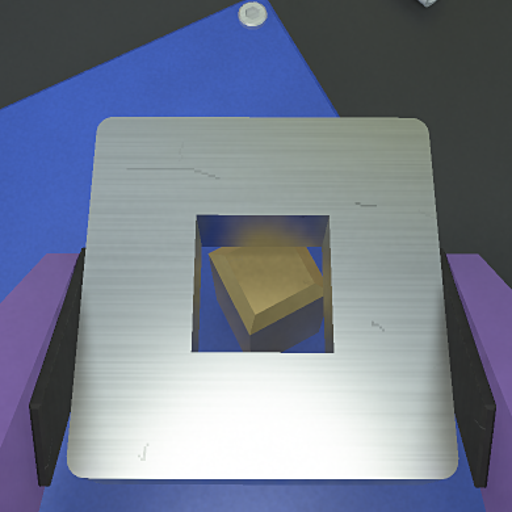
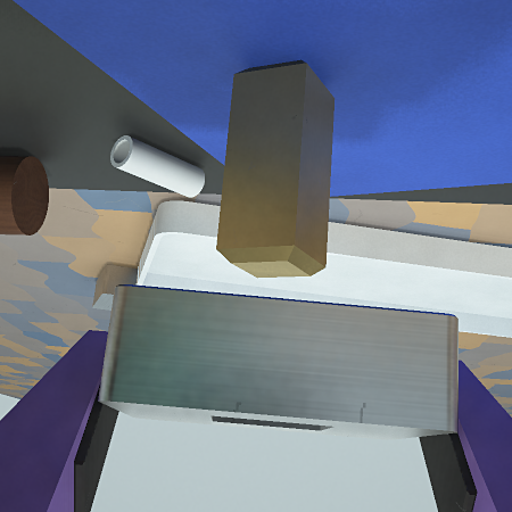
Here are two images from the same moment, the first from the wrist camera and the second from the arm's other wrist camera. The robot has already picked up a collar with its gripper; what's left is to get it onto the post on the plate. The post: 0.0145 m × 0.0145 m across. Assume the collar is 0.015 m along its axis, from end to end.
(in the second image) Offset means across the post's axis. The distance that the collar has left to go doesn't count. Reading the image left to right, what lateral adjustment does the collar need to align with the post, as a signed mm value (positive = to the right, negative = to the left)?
-1.6 mm

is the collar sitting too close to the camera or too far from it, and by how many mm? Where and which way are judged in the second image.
too close to the camera, 8.2 mm

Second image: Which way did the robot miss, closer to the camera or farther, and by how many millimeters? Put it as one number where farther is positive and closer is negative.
-8.2 mm
